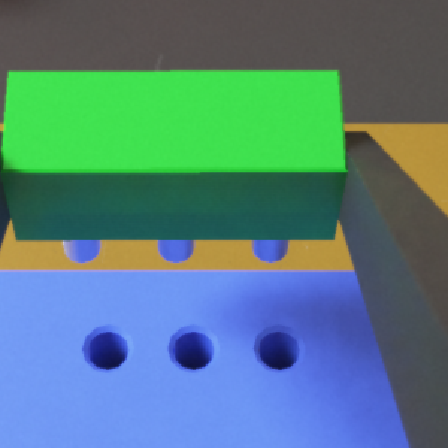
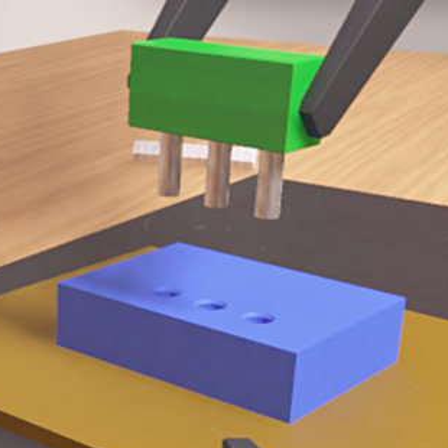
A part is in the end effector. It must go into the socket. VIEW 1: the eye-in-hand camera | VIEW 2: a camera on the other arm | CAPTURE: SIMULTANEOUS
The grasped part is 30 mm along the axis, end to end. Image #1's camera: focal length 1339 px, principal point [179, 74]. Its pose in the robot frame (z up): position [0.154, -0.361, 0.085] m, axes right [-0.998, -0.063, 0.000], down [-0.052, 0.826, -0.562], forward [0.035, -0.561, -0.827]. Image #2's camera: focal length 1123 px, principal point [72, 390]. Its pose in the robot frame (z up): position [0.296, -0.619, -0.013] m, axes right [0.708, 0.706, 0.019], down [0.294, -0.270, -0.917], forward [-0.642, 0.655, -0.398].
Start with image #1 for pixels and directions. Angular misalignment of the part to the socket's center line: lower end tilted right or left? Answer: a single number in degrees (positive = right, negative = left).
0

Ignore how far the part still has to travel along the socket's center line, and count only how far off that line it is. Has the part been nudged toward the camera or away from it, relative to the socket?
Away from it

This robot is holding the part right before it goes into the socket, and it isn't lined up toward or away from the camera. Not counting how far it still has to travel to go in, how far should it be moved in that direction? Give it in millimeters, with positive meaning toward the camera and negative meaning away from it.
+4.3 mm

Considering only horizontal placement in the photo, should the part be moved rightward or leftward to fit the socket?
It should be moved rightward.

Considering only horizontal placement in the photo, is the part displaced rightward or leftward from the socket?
It's displaced leftward.
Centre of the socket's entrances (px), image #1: [193, 348]
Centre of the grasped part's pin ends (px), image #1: [176, 246]
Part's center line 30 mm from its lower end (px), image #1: [174, 120]
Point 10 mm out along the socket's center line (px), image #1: [194, 319]
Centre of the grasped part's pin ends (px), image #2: [215, 204]
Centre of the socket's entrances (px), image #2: [210, 304]
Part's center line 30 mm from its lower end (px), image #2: [227, 51]
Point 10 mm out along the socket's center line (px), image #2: [213, 259]
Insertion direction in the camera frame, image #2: [-0.02, 0.92, 0.40]
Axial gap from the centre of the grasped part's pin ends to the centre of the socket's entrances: 22.9 mm
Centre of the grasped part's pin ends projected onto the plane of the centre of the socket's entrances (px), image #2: [208, 312]
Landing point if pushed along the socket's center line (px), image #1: [176, 319]

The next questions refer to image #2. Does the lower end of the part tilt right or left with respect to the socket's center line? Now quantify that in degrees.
0°

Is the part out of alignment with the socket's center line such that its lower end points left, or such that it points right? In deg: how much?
0°
